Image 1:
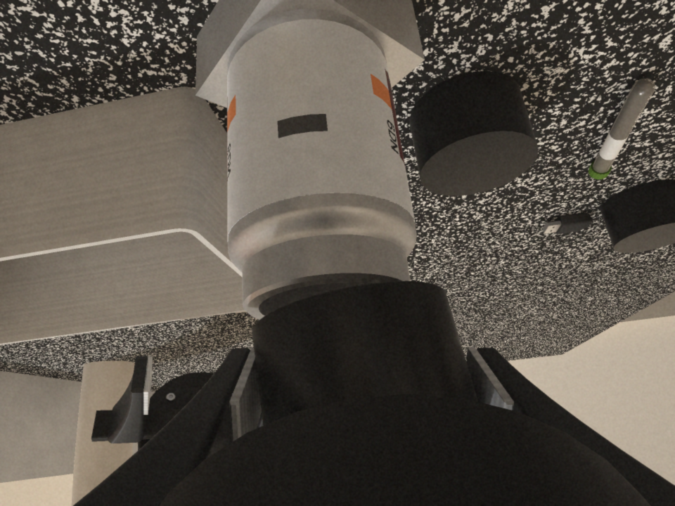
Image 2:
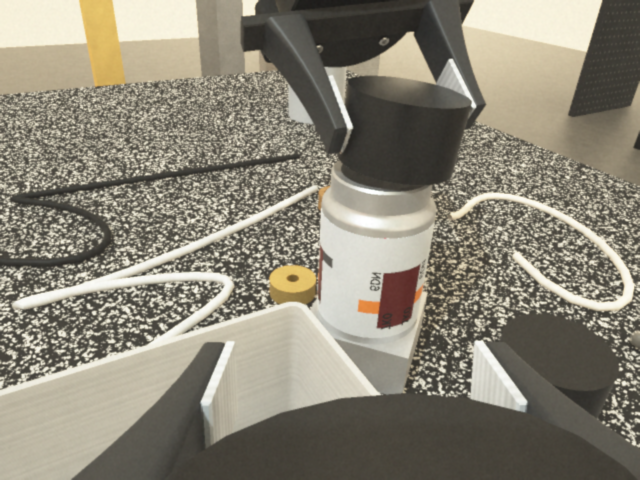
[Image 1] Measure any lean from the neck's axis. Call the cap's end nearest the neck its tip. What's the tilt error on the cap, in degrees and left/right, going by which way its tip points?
5° left
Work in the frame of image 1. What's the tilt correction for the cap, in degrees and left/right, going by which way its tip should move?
5° right
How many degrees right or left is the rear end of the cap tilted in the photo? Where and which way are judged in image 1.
5° right.
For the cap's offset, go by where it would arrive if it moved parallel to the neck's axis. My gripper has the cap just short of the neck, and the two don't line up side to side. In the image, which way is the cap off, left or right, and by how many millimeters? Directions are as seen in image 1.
Right, 5.2 mm
